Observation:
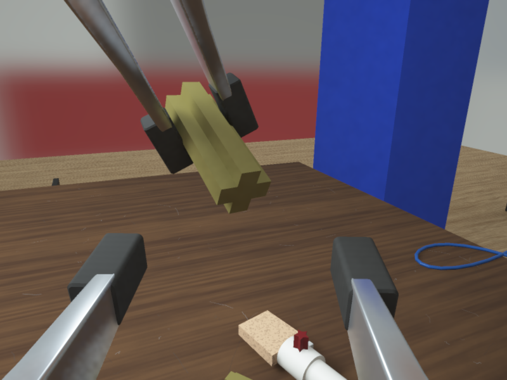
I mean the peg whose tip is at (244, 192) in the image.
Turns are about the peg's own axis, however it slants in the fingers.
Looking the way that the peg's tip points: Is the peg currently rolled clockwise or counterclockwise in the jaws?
Counterclockwise
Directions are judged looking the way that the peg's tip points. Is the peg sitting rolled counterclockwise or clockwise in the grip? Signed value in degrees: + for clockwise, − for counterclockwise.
-30
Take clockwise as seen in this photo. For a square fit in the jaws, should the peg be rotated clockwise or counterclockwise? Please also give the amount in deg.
Counterclockwise, 30°
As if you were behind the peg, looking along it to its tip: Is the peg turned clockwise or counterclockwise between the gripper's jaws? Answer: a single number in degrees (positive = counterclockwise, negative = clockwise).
30
